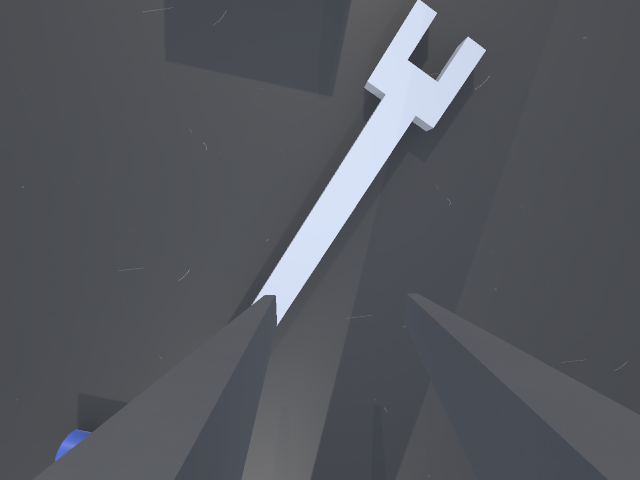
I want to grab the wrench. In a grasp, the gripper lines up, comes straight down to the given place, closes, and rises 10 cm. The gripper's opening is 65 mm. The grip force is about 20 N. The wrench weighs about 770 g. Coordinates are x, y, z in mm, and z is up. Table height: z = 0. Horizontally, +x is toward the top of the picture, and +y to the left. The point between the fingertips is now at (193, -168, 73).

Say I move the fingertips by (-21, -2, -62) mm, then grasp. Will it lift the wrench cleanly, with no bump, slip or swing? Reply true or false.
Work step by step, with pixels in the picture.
Open fingertips: (291, 300) and (382, 299)
Their height above the table: 11 mm
Way in: a finger hits the wrench at (291, 303).
Answer: false

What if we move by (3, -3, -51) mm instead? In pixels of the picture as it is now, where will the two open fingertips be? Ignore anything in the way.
(290, 272) and (388, 271)

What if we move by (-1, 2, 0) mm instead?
(272, 310) and (401, 309)

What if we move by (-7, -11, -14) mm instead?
(300, 310) and (417, 309)

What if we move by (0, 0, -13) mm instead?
(279, 298) and (398, 297)

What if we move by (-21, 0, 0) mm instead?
(277, 346) and (402, 345)

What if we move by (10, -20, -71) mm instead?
(316, 254) and (405, 253)

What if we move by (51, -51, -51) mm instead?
(365, 200) and (467, 199)

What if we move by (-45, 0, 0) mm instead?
(278, 387) and (400, 386)
